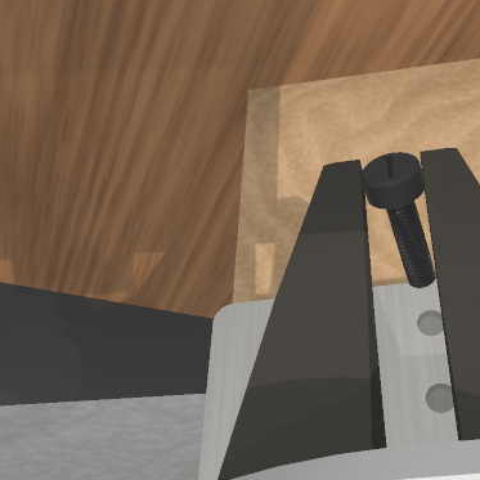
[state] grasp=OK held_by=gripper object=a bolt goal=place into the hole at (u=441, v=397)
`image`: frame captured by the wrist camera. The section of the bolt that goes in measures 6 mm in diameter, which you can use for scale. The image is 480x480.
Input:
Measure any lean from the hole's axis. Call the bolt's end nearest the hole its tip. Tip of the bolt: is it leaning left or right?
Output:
Right.
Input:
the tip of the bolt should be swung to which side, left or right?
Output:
left
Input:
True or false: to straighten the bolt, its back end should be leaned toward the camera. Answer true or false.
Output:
true
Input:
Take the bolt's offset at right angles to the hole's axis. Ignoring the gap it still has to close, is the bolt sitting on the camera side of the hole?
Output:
No
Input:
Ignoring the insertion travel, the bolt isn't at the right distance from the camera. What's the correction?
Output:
Bring it closer to the camera.
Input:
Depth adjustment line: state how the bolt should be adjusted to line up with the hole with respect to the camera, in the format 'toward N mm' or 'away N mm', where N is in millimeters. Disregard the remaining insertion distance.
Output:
toward 13.1 mm
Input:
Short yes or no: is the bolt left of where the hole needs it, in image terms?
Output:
Yes
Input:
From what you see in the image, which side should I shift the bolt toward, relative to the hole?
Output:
The right
